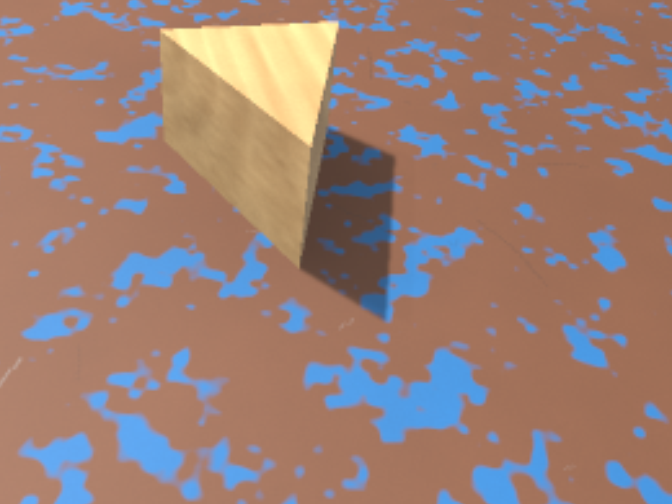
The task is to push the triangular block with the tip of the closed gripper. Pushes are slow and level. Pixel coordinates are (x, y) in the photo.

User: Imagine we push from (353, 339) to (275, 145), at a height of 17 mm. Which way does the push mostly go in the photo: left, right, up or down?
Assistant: up

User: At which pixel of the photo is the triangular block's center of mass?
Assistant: (265, 118)

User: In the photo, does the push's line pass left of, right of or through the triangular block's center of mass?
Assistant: Through it

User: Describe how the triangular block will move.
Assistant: It slides along with almost no turn.
